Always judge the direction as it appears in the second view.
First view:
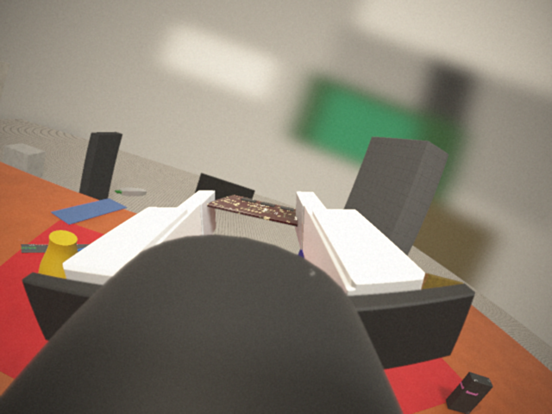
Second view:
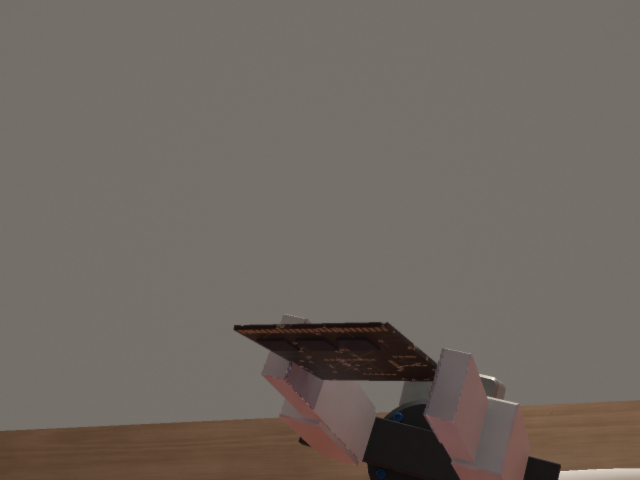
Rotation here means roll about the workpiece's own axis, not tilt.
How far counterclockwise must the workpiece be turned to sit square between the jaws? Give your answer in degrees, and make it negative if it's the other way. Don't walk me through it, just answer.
-11
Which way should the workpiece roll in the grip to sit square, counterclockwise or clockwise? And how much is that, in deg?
11 deg clockwise
